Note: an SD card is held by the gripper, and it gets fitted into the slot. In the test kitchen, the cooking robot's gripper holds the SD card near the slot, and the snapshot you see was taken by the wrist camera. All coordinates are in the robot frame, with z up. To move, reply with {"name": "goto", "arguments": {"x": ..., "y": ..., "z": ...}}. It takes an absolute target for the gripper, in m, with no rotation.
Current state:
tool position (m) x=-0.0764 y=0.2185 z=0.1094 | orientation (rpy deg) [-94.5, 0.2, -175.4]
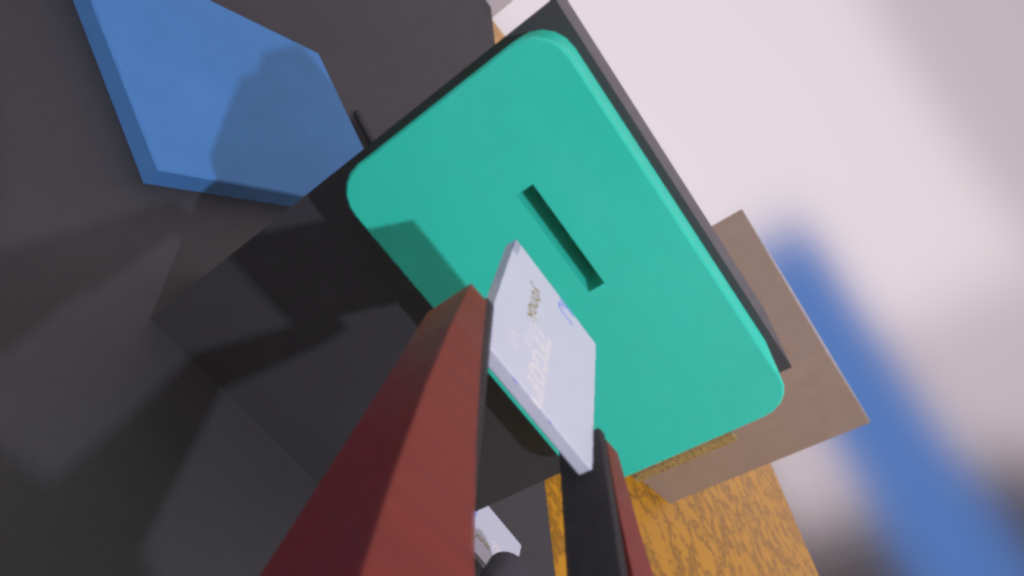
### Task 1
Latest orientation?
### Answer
[-94.5, 0.2, -175.4]
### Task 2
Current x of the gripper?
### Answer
-0.0764 m
